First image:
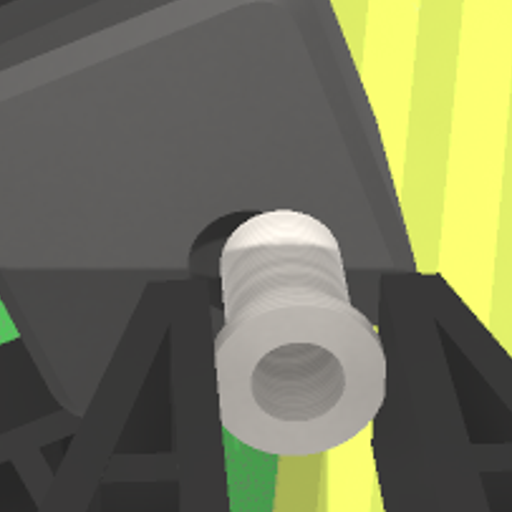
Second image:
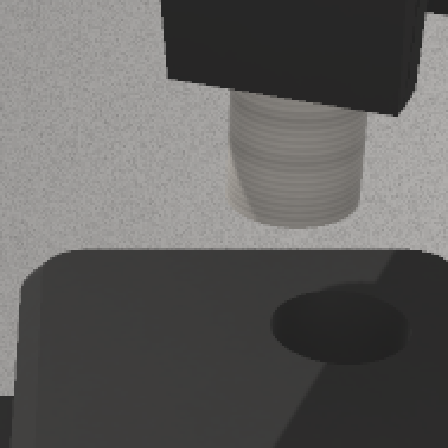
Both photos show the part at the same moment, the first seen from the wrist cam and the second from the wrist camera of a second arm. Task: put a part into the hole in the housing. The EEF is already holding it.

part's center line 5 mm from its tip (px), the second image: [296, 133]
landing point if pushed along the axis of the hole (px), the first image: [272, 212]
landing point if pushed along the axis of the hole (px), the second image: [284, 300]
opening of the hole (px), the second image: [340, 326]
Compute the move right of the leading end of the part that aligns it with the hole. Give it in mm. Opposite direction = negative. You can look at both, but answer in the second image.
4
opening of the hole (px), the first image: [247, 263]
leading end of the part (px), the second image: [292, 195]
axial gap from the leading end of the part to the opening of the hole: 9 mm
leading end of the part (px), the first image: [280, 264]
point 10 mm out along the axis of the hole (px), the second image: [351, 206]
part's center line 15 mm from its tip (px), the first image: [294, 362]
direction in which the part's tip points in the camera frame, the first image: [-0.02, -0.55, 0.83]
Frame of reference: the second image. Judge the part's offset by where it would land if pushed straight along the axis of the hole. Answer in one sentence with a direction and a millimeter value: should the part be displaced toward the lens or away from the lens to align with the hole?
It should be displaced 3 mm toward the lens.
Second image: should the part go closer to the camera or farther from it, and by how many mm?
closer to the camera, 3 mm
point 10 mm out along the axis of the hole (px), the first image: [255, 323]
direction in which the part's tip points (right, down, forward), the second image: [0.01, 0.79, 0.61]
